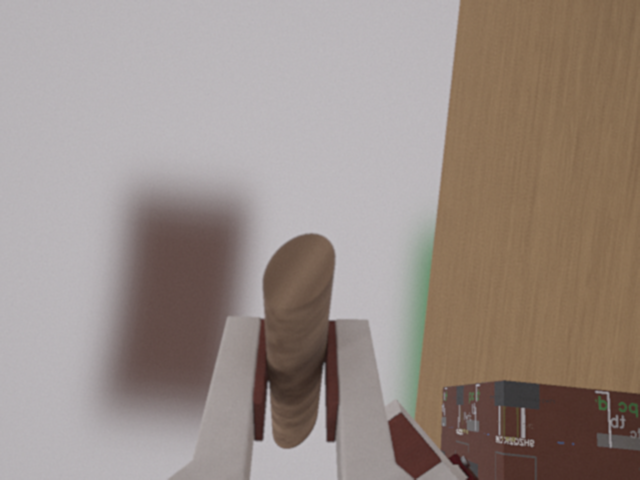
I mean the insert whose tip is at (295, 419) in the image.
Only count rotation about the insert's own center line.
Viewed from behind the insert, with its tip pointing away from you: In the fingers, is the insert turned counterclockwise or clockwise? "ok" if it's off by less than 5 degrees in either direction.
clockwise
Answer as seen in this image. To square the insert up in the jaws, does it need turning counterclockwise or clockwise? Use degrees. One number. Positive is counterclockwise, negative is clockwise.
27
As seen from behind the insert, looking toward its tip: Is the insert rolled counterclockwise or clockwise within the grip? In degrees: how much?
27 degrees clockwise
